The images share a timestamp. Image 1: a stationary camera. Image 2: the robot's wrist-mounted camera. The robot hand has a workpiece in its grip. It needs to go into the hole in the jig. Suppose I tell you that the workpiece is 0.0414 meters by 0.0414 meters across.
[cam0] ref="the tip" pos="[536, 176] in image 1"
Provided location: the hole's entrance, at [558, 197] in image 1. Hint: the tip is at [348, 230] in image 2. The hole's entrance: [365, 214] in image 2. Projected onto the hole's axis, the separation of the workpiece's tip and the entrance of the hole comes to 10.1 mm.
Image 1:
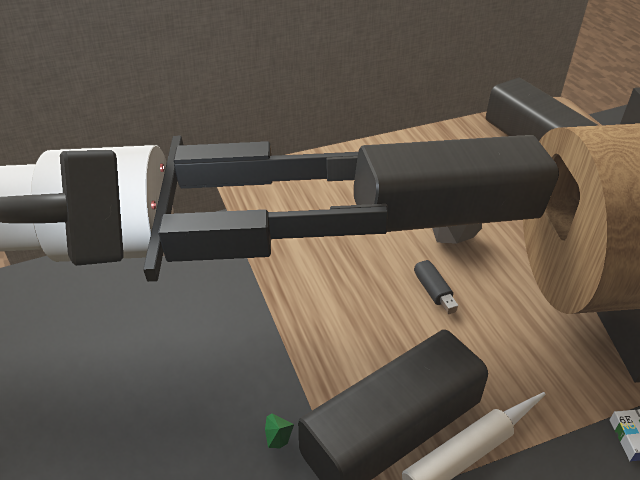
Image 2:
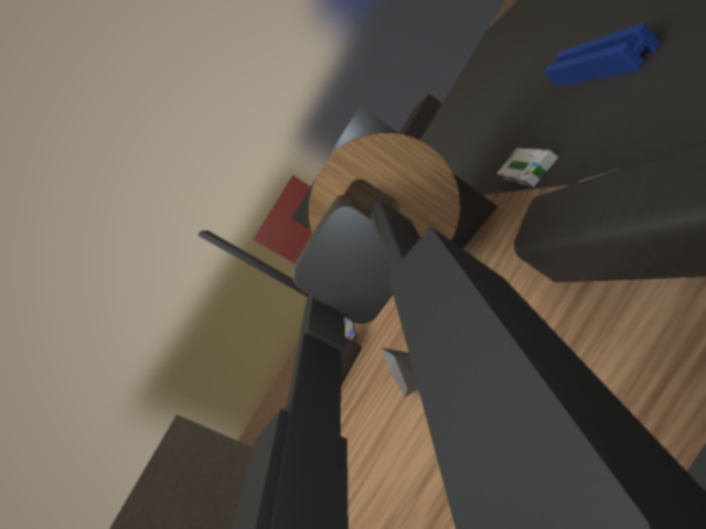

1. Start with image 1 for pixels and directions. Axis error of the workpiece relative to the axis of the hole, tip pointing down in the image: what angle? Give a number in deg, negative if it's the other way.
-1
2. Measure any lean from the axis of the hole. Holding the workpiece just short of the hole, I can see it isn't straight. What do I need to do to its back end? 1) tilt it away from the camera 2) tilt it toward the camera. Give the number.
1
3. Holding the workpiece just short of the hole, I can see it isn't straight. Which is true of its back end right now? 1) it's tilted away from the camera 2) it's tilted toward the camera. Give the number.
2
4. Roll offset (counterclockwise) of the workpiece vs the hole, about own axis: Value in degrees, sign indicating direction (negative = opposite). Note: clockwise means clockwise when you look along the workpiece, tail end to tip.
-1
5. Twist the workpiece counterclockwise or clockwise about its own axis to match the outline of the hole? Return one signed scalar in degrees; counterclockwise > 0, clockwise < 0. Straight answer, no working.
+1
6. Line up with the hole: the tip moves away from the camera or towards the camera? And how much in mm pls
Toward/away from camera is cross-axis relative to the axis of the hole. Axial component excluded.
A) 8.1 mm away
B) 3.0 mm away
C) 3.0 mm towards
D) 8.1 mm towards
D
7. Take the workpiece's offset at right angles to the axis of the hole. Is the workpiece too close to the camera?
No.
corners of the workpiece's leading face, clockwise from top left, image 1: [531, 132], [561, 170], [540, 220], [514, 181]
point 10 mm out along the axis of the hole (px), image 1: [542, 198]
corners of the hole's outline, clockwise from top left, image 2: [357, 174], [404, 206], [372, 251], [326, 222]
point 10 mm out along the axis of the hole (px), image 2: [366, 217]
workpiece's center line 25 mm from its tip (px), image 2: [349, 235]
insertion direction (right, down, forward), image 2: [-0.03, -0.36, 0.93]
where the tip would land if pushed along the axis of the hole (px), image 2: [348, 226]
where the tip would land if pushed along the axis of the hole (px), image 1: [552, 175]
